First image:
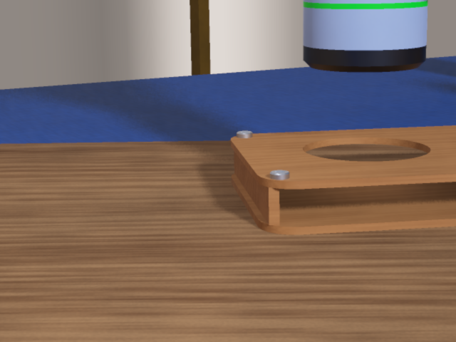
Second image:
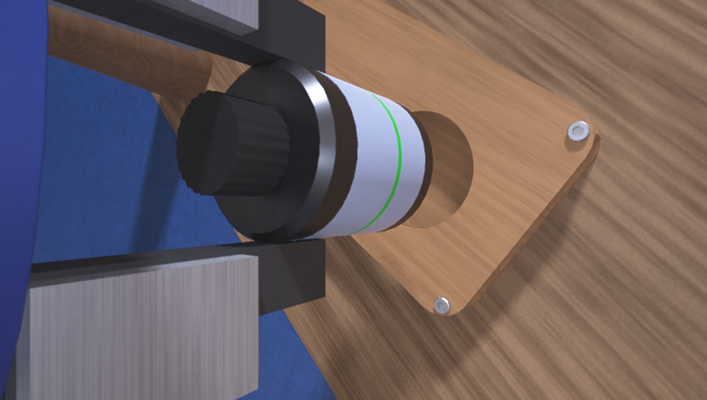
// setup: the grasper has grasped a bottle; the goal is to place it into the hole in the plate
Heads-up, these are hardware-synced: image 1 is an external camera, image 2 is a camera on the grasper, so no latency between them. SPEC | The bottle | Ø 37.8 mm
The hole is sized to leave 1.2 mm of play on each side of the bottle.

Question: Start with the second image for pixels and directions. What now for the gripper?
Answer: It's lined up and straight, so guide it straight in.
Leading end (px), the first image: (363, 66)
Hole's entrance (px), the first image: (366, 148)
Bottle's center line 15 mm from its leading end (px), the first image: (364, 17)
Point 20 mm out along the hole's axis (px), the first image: (366, 85)
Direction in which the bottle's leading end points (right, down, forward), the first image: [0.01, 0.98, 0.22]
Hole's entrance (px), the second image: (415, 170)
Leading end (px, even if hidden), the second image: (375, 166)
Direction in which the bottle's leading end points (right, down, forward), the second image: [0.60, 0.01, 0.80]
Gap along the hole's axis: 2.6 cm
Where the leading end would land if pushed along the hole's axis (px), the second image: (417, 172)
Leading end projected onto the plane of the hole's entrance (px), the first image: (362, 148)
